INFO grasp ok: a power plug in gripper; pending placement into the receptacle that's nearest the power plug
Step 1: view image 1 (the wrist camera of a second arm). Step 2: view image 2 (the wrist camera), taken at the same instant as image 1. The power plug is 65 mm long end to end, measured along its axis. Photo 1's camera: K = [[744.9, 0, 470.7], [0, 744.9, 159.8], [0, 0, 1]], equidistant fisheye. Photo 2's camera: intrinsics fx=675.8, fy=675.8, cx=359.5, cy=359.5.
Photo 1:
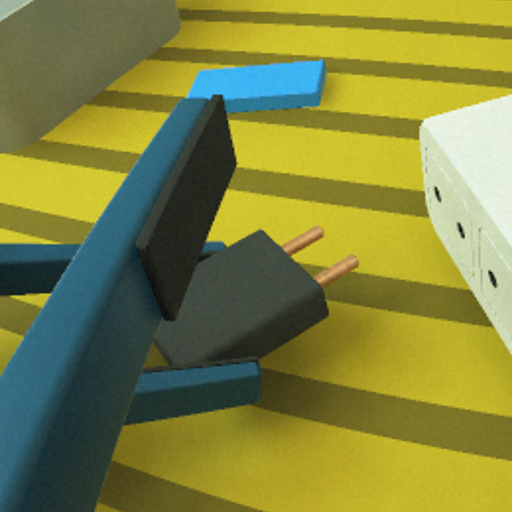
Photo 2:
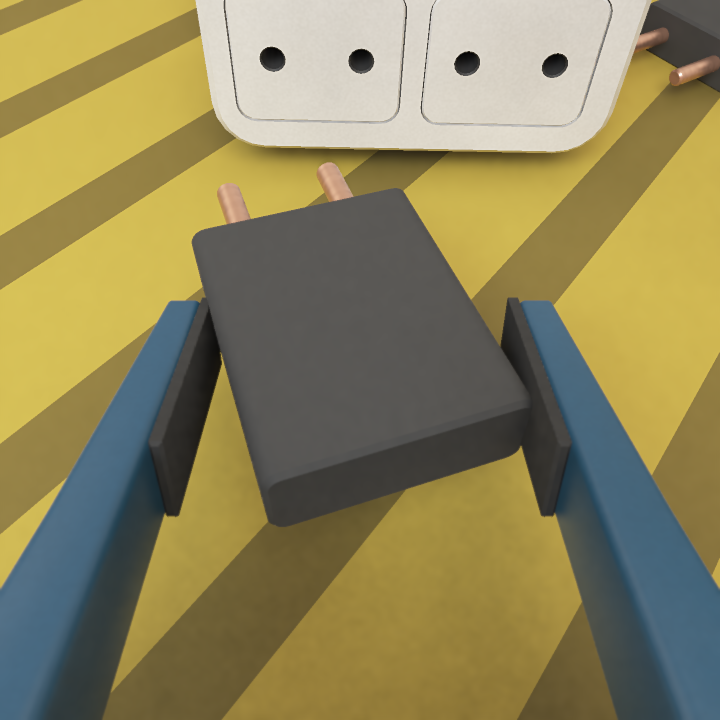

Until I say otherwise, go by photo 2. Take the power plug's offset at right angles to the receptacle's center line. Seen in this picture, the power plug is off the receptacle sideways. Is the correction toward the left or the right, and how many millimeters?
Toward the right, 5.3 mm
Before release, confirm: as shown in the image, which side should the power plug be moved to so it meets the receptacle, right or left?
Right
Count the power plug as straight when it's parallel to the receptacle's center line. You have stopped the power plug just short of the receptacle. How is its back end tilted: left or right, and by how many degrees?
Right, 18.6°
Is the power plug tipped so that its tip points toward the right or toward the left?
Its tip points toward the left.
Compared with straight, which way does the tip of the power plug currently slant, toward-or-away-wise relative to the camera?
Away from the camera
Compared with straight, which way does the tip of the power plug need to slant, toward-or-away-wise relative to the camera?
Toward the camera
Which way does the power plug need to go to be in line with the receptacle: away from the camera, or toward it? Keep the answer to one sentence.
It needs to go toward the camera.
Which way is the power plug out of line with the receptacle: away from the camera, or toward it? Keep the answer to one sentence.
It is out of line away from the camera.
